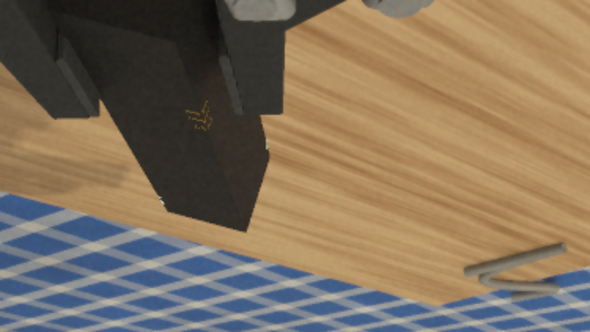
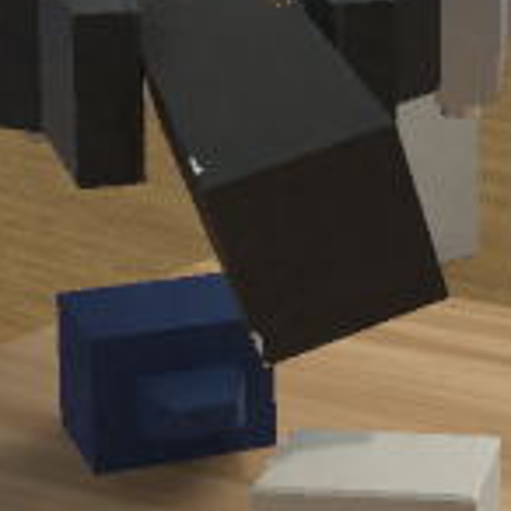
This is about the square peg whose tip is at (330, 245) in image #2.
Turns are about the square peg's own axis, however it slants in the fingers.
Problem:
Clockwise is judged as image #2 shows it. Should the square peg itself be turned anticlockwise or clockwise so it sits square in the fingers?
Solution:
clockwise
